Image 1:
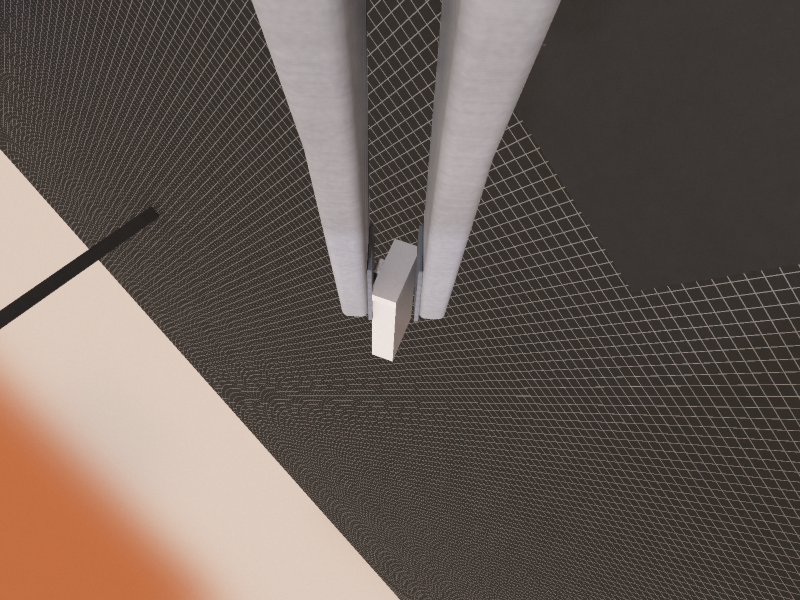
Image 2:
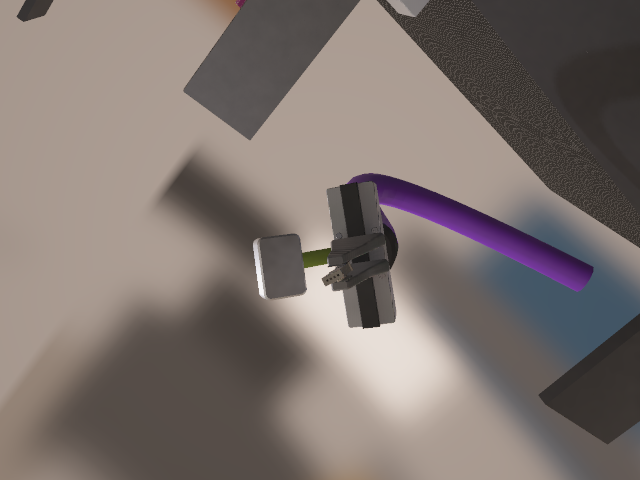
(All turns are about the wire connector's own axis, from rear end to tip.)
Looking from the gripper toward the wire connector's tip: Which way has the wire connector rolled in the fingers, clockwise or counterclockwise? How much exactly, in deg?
Clockwise, 19°
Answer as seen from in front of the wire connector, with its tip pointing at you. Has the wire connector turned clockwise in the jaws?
No
